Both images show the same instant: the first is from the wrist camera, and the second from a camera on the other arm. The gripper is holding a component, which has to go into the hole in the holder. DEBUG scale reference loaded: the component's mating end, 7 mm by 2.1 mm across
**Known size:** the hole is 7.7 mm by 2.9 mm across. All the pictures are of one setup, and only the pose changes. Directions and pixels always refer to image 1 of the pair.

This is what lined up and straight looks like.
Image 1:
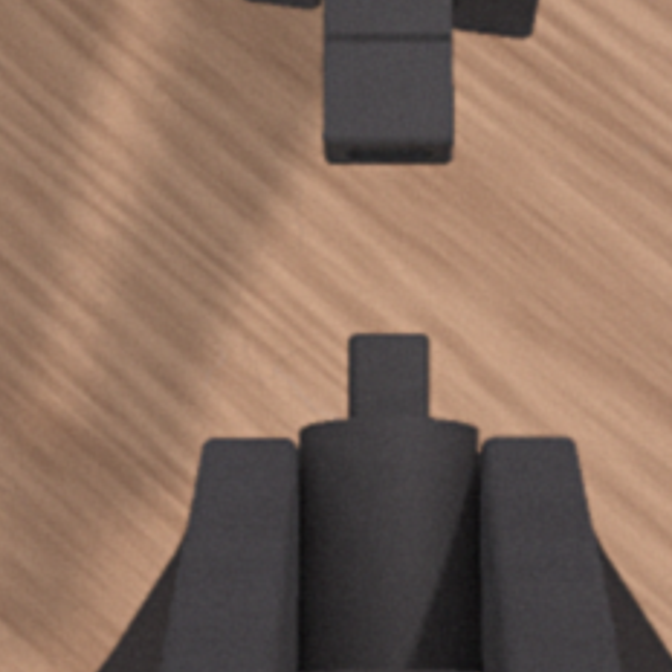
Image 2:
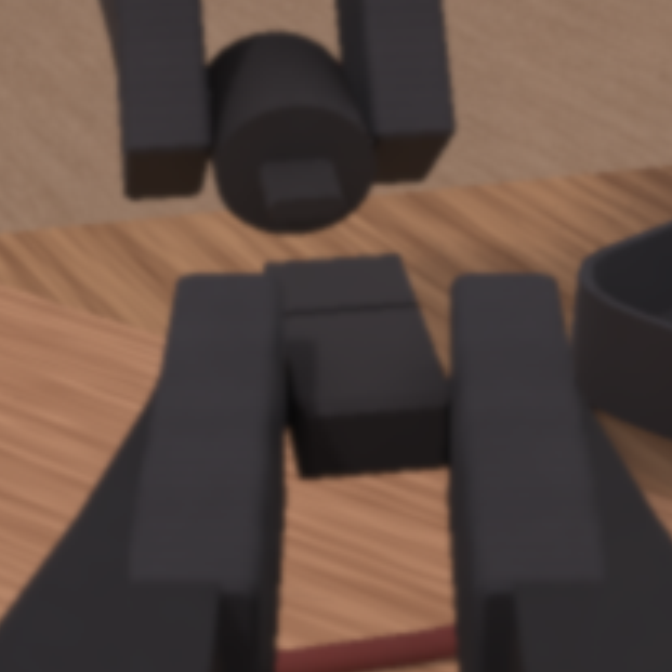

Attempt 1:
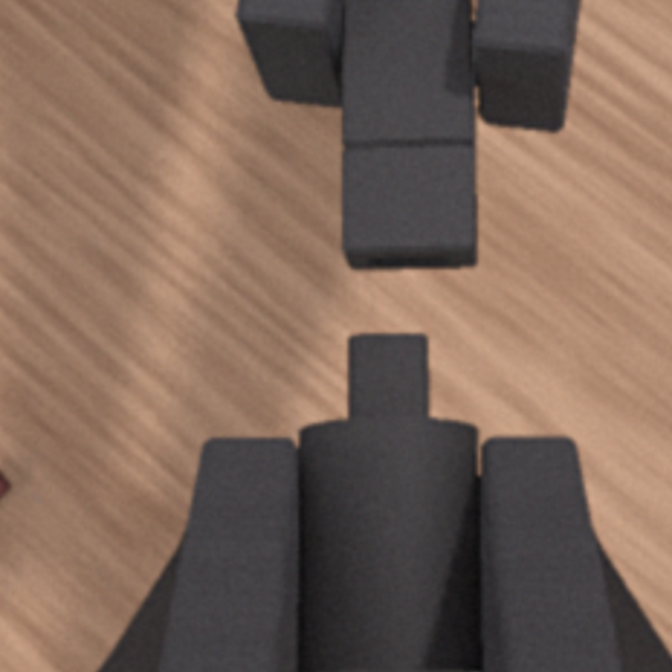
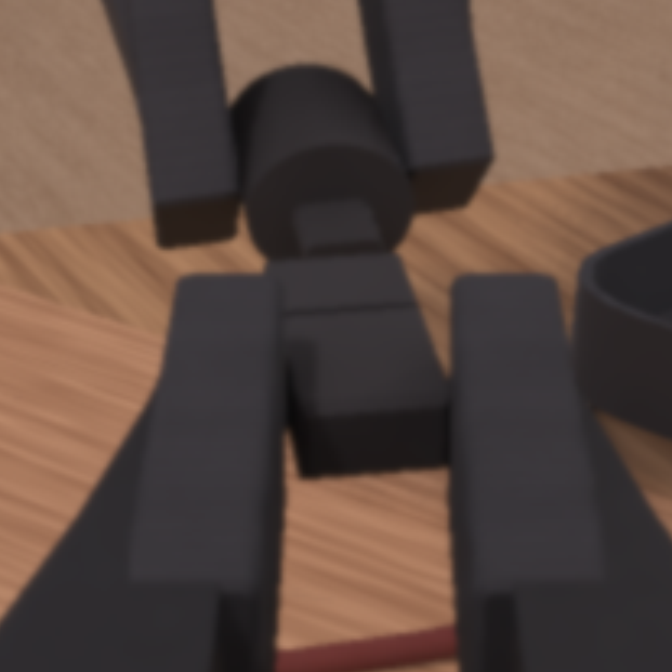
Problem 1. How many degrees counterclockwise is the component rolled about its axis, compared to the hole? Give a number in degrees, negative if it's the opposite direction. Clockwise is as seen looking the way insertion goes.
-2

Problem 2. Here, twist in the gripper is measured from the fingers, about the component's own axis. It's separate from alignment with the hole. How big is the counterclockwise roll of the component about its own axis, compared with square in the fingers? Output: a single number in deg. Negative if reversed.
3

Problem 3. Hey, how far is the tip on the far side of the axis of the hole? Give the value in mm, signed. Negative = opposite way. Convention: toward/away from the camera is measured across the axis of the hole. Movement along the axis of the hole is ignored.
0.0

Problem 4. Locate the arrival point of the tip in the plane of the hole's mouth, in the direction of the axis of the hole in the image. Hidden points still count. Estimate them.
(387,261)

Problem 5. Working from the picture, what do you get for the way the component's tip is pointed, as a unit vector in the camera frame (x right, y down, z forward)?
[-0.01, -0.96, 0.28]

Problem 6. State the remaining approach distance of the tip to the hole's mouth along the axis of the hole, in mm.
6.6 mm
